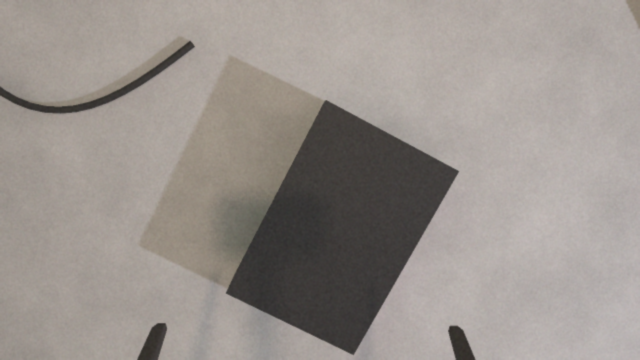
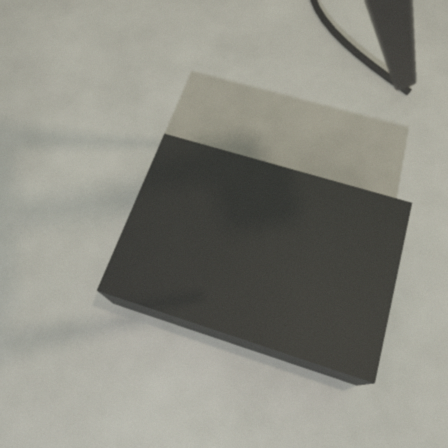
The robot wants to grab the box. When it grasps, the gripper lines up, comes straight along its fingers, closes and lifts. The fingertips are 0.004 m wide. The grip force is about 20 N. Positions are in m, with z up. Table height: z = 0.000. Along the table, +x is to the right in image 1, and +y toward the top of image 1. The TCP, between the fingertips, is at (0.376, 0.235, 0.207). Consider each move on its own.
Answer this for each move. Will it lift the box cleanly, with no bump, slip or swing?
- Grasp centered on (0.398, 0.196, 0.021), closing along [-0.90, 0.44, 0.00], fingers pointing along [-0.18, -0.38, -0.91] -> No
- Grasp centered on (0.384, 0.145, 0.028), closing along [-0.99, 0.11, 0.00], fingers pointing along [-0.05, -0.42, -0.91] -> No
